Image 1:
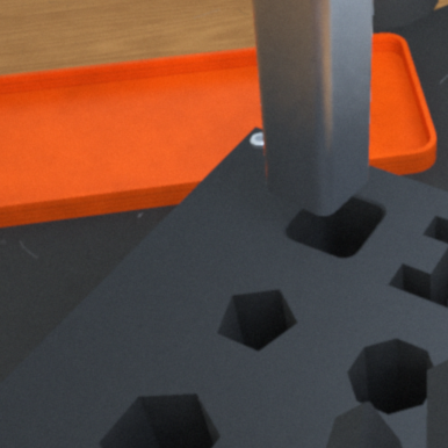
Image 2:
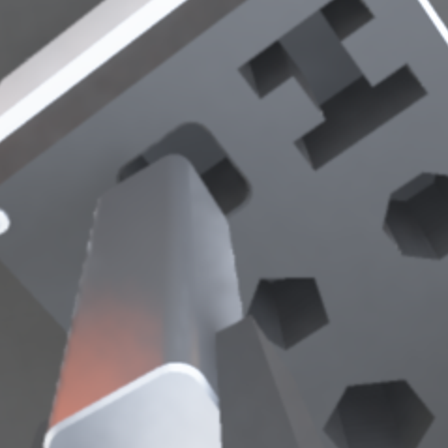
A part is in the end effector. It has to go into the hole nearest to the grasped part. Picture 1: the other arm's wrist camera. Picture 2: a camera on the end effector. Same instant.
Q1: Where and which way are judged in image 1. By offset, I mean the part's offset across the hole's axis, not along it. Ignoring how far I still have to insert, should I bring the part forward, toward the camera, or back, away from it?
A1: I should bring it forward.
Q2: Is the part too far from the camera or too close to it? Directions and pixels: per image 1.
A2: Too far from the camera, by 4 mm.
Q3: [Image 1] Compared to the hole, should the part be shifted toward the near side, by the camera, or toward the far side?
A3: Toward the near side, 4 mm.
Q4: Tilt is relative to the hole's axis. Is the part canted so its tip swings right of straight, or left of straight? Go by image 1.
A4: Left
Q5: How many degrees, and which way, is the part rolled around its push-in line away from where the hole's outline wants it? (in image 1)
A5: 6° clockwise.
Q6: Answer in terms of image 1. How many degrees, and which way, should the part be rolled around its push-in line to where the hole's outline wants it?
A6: 6° counterclockwise.
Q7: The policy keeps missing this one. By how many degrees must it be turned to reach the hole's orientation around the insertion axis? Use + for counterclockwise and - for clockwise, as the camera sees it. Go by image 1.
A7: 6°
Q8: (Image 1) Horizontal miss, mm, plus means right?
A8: -3 mm
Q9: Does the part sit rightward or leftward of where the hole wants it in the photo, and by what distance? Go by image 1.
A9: Leftward, 3 mm
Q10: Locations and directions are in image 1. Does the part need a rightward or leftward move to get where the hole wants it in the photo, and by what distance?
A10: Rightward, 3 mm
